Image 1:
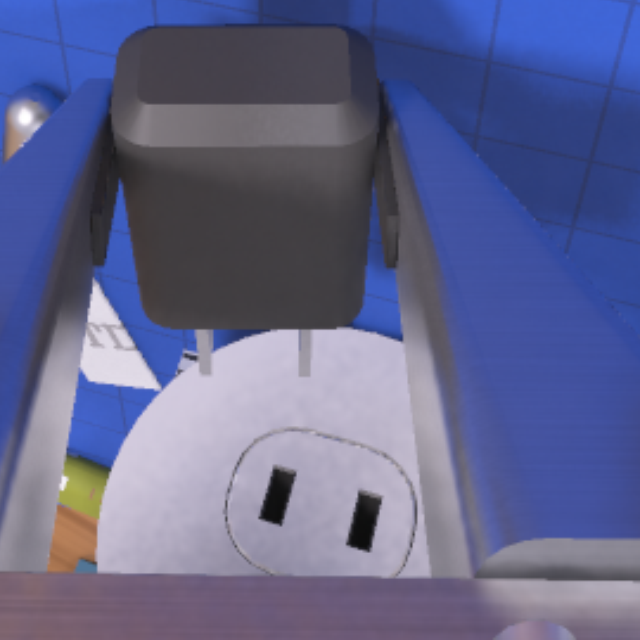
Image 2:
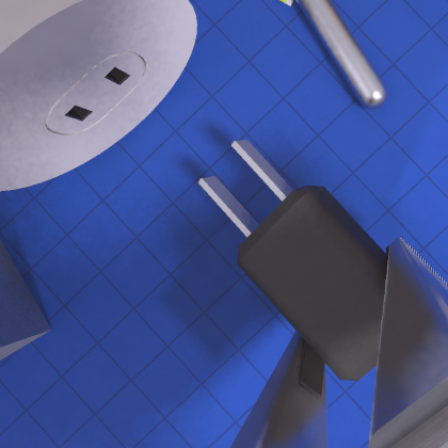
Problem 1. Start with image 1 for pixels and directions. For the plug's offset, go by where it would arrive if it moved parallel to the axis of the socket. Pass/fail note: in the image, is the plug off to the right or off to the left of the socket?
Off to the left
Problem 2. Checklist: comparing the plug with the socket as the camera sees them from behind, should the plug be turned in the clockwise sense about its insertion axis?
Yes
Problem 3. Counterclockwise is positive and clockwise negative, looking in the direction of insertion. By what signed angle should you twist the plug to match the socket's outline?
-16°
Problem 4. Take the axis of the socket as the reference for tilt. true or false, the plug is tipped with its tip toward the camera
false
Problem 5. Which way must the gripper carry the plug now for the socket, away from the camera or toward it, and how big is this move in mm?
Toward the camera, 6 mm.
